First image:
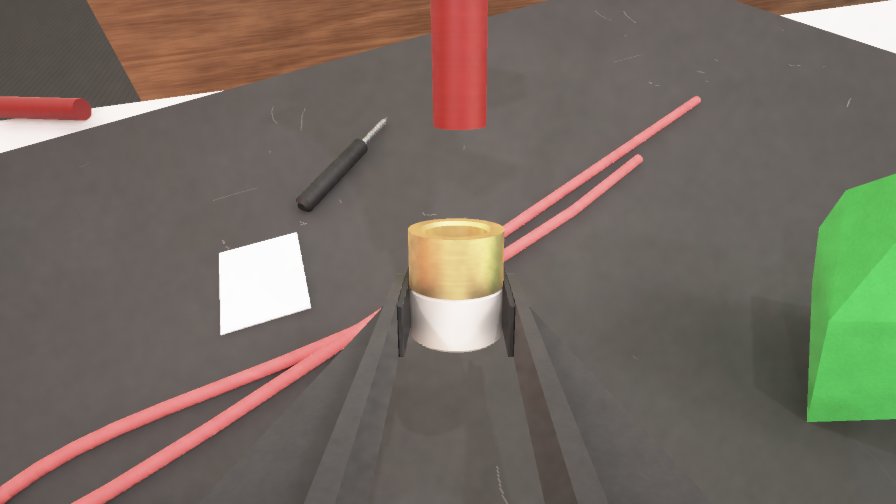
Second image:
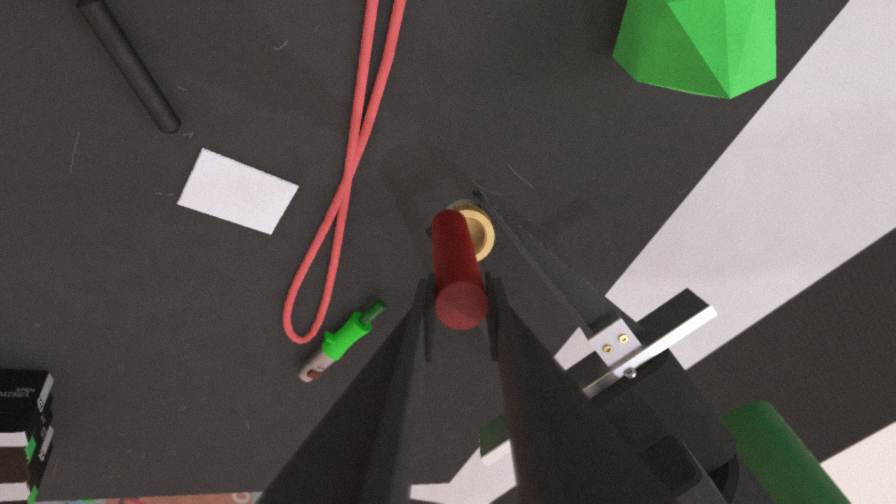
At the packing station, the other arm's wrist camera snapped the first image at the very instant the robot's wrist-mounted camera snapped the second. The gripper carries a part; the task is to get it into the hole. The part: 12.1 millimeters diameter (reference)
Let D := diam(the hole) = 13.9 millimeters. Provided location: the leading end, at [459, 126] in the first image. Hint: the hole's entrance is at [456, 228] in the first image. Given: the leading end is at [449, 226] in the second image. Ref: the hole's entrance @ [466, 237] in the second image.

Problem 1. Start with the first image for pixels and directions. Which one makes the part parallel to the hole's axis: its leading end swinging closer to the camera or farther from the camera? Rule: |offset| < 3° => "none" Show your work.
If it were straight, the part would be seen about 89° from end-on
It's seen about 82° from end-on
Its rear end leans 89 - 82 = 7° closer to the camera, so its leading end points farther from the camera
Answer: closer
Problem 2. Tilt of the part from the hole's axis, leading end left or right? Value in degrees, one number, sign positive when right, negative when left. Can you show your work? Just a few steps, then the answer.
Leading end at [459, 126]
20 mm back along its center line: [459, 31]
If it were straight, that would be at [459, 32]
The difference has a component of 0.7 px left
At about 4.61 px/mm, that's 0.7 / 4.61 = 0.2 mm
Its rear end leans asin(0.2 / 20) = 1° that way, so its leading end points right
Answer: 1
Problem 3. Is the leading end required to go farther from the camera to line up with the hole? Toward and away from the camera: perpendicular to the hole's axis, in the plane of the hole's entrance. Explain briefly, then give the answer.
The first image: leading end at [459, 126], hole at [456, 228]
The second image: leading end at [449, 226], hole at [466, 237]
Let g be the gap along the axis, d the offset away from the first image's camera, and s the offset to the right in the first image
s ≈ 0.8 mm
In the first image it looks 23.4 mm out along the axis: 0.97 g + 0.22 d = 23.4
In the second image it looks -4.1 mm out along the axis: 0.25 g - 0.81 d - 0.54 s = -4.1
Solving: g = 21.6 mm, d = 11.2 mm
Answer: no
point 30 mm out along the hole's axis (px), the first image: [456, 84]
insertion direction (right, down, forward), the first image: [0.00, 0.97, 0.25]
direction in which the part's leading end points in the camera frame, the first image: [0.01, 0.93, 0.36]
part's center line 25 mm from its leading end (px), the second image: [453, 253]
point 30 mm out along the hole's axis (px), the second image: [468, 259]
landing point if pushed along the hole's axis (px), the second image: [450, 213]
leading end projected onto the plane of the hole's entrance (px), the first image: [459, 218]
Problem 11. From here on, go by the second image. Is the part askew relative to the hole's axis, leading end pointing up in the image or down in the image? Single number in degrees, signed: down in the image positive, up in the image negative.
-5
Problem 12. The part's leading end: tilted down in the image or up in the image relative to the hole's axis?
up
